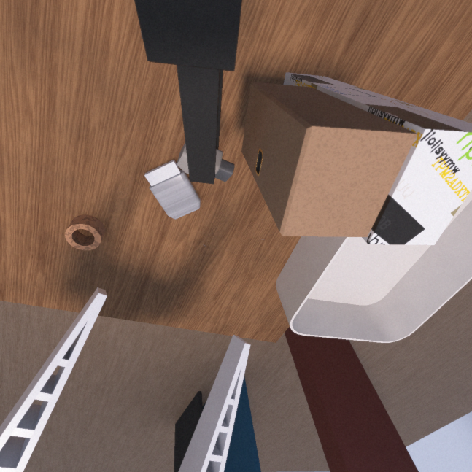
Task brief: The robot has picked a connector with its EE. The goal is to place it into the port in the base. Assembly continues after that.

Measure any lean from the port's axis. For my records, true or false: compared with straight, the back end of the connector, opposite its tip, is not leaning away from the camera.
True

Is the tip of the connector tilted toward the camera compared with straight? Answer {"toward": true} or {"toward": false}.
{"toward": false}

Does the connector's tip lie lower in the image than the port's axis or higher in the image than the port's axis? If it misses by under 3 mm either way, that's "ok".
lower

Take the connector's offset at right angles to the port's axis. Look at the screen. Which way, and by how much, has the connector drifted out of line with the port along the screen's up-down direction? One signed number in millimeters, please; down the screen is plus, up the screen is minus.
+6.4 mm

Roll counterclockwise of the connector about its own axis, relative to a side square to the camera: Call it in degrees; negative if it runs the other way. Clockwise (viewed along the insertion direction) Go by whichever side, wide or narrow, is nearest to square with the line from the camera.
35.6

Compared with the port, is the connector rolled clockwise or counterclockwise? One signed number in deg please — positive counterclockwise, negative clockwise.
-35.2

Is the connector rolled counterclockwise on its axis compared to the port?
no

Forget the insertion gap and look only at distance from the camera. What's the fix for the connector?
Move it toward the camera.

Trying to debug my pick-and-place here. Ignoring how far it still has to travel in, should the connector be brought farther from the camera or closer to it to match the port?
Closer

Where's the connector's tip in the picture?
(229, 173)

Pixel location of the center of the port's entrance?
(259, 162)

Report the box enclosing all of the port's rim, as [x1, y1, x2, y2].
[256, 150, 262, 174]

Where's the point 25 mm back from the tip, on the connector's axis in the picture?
(187, 155)

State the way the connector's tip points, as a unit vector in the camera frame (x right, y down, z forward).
[0.89, 0.31, 0.32]

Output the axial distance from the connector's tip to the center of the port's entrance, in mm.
13.0 mm

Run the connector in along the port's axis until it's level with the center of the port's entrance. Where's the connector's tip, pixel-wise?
(252, 174)
